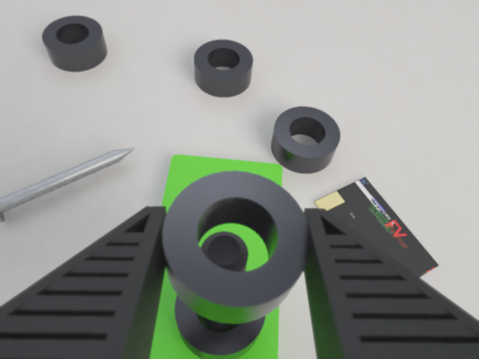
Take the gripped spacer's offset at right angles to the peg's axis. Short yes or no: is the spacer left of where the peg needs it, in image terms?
No
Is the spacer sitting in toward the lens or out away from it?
in
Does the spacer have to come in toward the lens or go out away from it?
out
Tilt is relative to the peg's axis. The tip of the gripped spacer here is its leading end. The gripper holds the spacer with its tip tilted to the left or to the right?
The tip is tilted to the left.
